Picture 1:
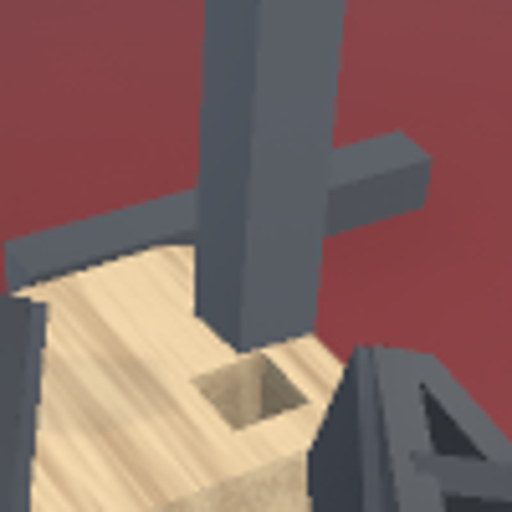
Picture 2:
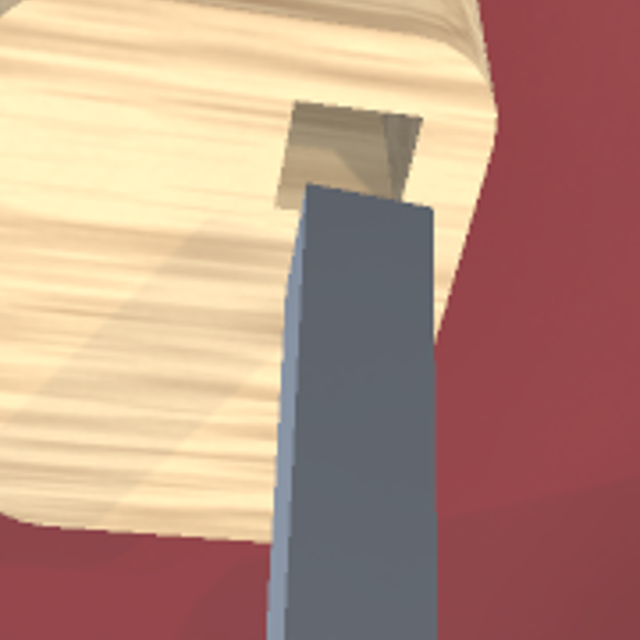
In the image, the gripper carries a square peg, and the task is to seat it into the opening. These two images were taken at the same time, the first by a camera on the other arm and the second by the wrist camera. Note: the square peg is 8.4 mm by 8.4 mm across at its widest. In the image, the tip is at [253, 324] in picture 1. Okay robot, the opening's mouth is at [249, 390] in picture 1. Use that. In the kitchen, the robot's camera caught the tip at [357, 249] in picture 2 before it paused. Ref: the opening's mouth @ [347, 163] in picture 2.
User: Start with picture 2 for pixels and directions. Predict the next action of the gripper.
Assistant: Swing the square peg's rear end 5° right and 6° away from the camera, pivoting on its tip. Then slide it straight in.
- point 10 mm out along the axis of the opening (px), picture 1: [254, 311]
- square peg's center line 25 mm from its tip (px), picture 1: [269, 71]
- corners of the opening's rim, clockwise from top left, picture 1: [188, 378], [263, 351], [311, 402], [234, 431]
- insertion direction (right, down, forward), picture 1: [-0.05, 0.72, 0.69]
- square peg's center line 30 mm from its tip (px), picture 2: [350, 564]
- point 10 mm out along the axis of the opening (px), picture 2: [359, 265]
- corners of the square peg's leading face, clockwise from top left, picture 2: [306, 182], [432, 207], [406, 312], [285, 290]
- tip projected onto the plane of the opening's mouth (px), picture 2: [347, 164]
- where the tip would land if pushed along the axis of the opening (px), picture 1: [249, 390]
